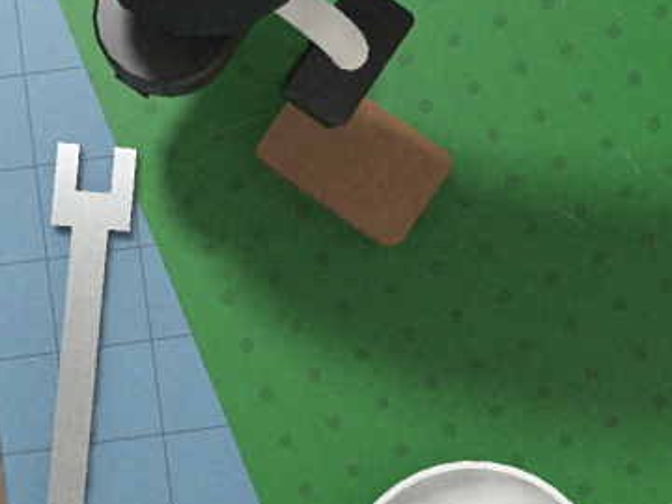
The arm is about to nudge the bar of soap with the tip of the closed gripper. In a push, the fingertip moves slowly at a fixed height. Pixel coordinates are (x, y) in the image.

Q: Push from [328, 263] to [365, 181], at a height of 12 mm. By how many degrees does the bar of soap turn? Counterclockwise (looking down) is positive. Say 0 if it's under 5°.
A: 18

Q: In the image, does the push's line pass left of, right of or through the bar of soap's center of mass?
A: Right of it

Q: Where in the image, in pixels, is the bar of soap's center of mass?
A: [352, 158]

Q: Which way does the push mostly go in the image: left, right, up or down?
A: up
